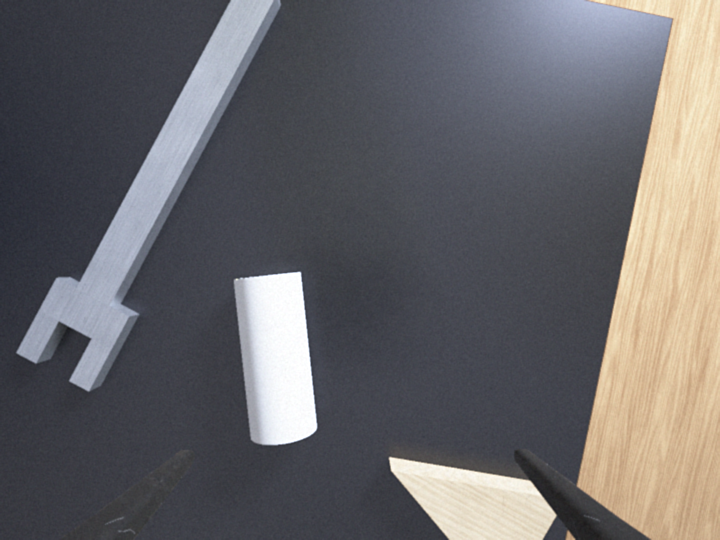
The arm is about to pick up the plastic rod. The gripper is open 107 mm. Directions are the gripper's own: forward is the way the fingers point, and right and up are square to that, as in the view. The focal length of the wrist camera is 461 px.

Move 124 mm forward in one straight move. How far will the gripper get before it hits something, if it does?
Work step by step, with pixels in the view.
Path of the gripper's tip: (354, 455) to (354, 370)
Height above the table: 156 mm to 33 mm
After 116 mm, a finger hits the plastic rod at (263, 372).
Answer: About 116 mm

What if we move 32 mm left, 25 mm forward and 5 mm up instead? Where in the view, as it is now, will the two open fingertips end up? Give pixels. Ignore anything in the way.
(133, 415) and (409, 415)

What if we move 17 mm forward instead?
(210, 437) and (498, 436)

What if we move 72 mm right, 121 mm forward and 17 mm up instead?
(385, 343) and (564, 343)

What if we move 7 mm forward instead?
(201, 448) and (507, 447)
